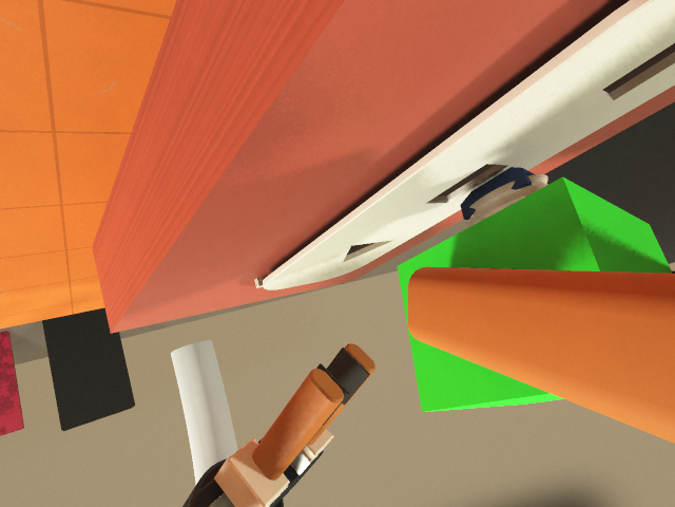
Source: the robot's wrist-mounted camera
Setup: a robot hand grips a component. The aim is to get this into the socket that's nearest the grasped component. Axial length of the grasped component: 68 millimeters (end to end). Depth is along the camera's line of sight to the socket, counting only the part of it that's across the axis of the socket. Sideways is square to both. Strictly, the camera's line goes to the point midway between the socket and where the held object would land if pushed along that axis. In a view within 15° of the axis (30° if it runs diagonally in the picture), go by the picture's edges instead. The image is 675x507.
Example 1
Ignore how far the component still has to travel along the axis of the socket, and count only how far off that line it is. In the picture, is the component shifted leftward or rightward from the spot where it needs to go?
It's shifted rightward.
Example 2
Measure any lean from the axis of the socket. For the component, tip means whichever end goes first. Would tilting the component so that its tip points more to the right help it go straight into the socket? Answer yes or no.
no
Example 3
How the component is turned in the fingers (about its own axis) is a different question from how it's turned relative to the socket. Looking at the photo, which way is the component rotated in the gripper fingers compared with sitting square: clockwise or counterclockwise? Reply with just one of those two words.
clockwise
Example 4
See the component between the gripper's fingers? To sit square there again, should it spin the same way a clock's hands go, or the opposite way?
It should spin the opposite way to a clock's hands, by 20.0°.
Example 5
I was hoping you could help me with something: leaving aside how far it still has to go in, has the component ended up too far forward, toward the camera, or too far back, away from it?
back
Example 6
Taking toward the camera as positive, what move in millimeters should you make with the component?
5.9 mm
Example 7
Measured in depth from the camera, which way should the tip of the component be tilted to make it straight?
Toward the camera
